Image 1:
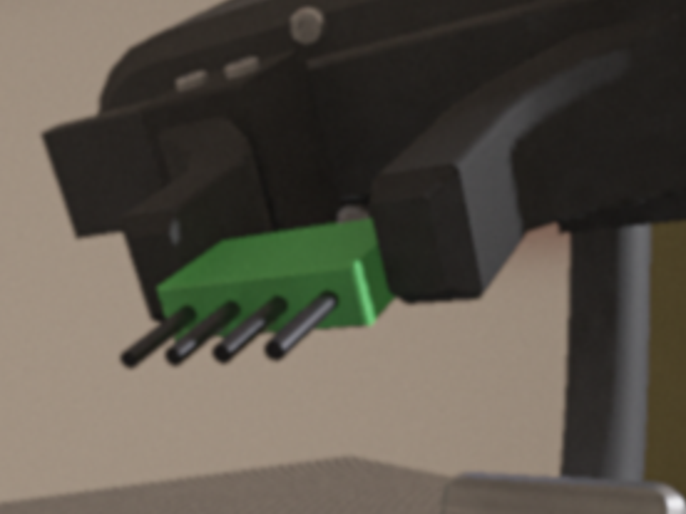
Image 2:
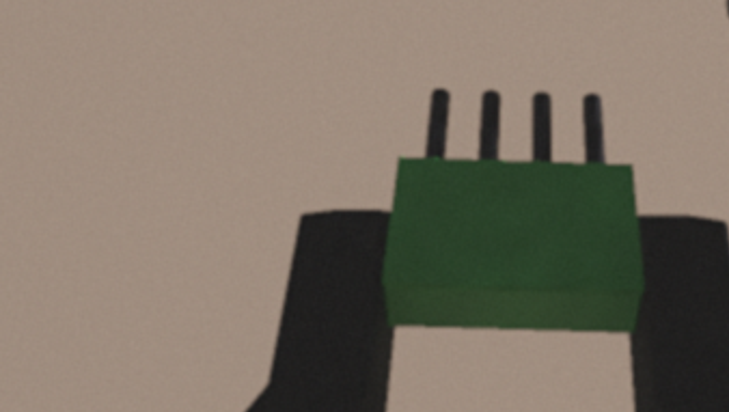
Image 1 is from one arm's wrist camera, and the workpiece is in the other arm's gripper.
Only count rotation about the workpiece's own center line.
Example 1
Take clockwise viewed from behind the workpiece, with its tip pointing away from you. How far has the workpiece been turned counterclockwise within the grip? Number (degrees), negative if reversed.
-1
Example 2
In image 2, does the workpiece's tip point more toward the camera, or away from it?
Away
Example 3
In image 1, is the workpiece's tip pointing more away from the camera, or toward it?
Toward
